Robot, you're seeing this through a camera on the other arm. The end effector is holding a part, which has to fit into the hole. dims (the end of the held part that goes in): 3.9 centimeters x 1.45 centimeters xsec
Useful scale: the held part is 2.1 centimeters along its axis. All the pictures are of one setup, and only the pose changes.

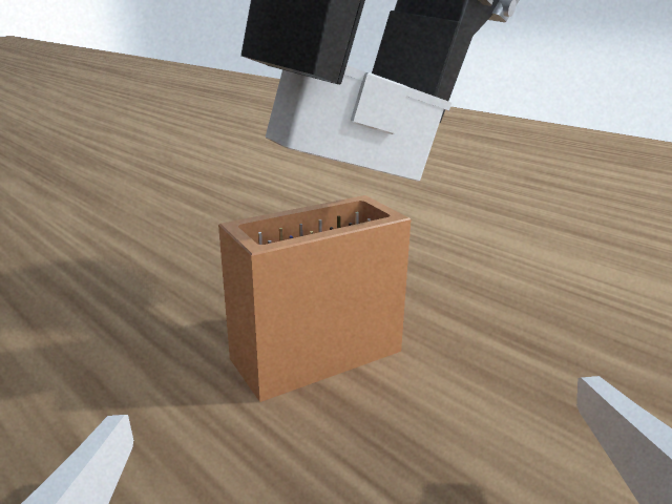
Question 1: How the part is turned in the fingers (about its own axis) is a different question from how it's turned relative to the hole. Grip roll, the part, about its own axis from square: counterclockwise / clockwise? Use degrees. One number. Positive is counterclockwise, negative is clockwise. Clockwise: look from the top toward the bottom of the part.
-26
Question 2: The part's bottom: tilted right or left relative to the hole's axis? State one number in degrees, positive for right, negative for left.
-16
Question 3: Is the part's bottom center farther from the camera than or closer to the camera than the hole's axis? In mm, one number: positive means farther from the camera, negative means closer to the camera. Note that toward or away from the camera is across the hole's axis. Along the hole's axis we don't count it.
-3.0
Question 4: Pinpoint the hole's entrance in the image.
(315, 220)
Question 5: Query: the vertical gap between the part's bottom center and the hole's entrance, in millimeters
17.3

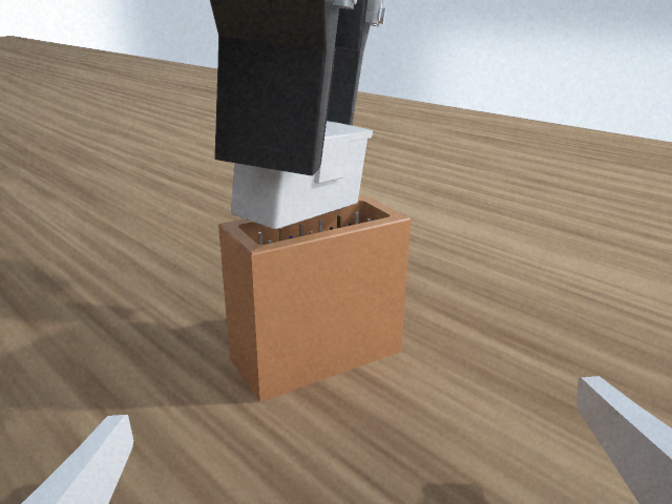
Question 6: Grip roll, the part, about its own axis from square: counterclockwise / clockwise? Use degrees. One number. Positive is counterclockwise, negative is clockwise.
-23
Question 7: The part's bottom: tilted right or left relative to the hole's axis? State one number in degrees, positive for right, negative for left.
-7
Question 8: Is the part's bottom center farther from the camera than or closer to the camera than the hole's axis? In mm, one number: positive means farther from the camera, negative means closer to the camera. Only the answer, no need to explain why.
0.0
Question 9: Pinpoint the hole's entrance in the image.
(315, 220)
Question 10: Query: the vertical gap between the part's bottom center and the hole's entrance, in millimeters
3.6

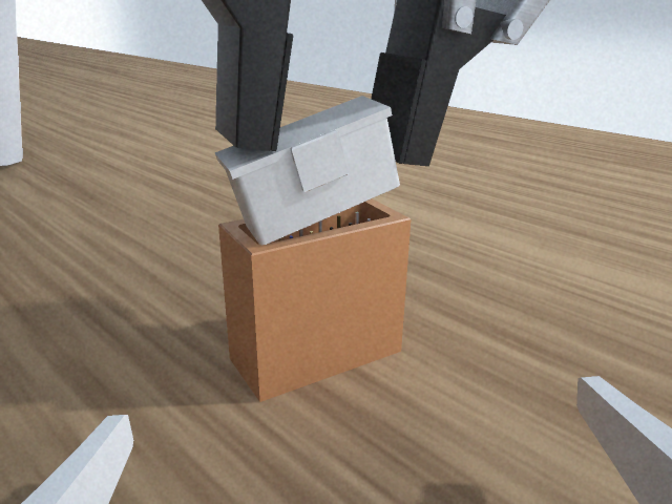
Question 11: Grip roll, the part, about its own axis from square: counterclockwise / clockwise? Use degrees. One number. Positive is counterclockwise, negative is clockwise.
1
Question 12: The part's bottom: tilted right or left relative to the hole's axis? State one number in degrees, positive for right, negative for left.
14
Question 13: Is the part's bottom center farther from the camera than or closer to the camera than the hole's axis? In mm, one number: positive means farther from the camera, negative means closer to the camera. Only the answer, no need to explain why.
-3.5
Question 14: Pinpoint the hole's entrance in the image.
(315, 220)
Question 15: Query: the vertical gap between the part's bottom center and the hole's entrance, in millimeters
5.5

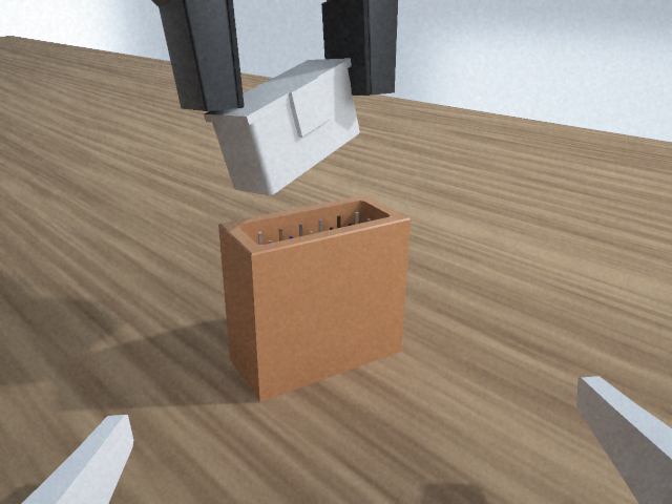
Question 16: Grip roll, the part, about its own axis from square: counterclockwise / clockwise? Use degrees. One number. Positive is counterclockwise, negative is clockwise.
22
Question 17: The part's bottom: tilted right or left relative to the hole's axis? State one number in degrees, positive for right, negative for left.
13
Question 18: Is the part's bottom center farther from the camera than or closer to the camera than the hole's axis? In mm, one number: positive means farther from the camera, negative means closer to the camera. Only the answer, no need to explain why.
9.8
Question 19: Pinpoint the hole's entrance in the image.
(315, 220)
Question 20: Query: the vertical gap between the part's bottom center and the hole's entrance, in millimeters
13.8

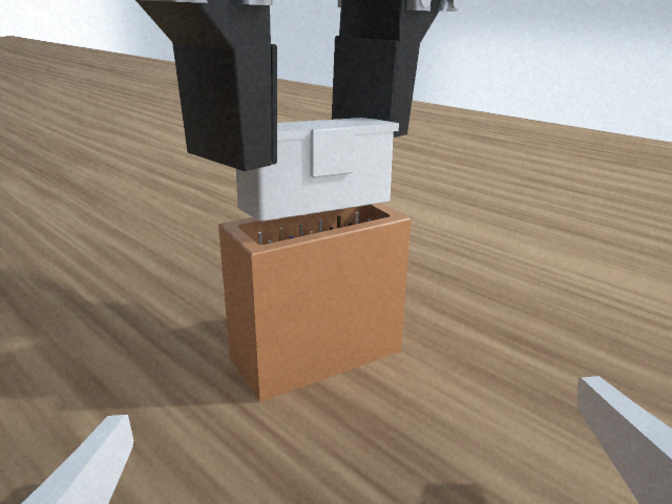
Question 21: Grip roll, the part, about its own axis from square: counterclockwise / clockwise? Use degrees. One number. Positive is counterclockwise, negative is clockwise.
-16
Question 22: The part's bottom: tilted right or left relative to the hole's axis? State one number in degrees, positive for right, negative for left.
0
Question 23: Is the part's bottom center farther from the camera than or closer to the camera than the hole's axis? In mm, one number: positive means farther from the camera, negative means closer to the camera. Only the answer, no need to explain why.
-0.1
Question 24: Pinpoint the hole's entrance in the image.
(315, 220)
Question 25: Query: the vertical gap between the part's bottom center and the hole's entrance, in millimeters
4.5

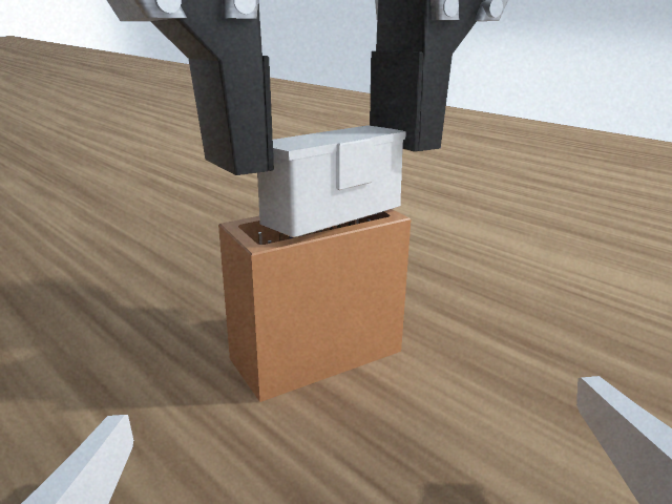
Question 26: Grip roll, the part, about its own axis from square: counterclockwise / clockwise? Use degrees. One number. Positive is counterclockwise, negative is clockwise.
11
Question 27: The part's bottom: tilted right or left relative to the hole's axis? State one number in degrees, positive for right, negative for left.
1
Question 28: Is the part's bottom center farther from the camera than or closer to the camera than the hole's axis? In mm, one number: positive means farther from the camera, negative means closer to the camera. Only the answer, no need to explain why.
0.9
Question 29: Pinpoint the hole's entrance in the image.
(315, 220)
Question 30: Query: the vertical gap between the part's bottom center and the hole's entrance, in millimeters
1.3

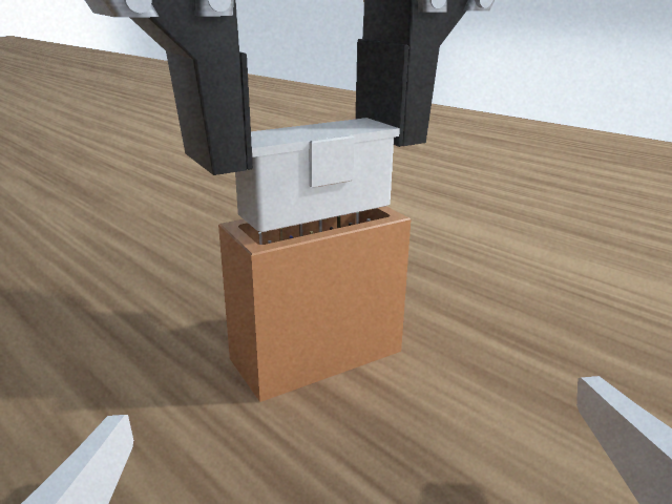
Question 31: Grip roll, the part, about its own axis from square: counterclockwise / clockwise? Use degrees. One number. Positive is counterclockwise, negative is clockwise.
0
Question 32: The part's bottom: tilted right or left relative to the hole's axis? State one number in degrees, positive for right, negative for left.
0
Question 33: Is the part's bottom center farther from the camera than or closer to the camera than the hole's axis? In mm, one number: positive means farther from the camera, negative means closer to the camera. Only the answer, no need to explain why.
0.0
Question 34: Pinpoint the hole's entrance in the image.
(315, 220)
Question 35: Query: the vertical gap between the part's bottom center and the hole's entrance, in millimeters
3.1

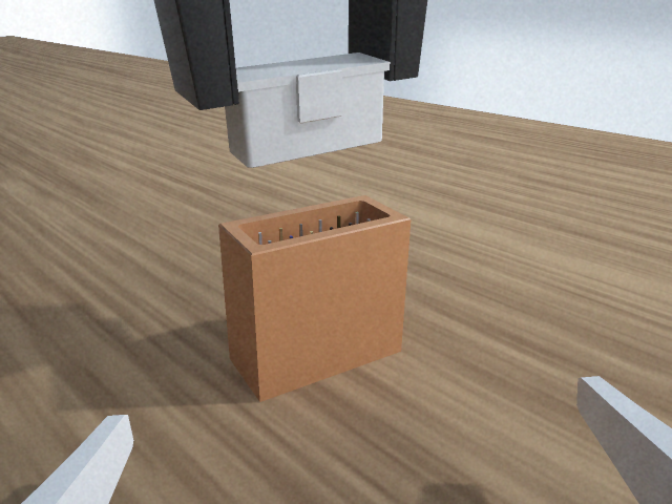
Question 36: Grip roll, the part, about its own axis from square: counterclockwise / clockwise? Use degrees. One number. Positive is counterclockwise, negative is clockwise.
0
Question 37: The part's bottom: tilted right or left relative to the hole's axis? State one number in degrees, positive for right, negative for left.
1
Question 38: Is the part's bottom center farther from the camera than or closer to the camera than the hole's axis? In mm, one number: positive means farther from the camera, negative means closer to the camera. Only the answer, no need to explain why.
7.9
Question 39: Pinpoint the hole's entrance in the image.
(315, 220)
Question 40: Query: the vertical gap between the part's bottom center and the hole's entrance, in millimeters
18.0
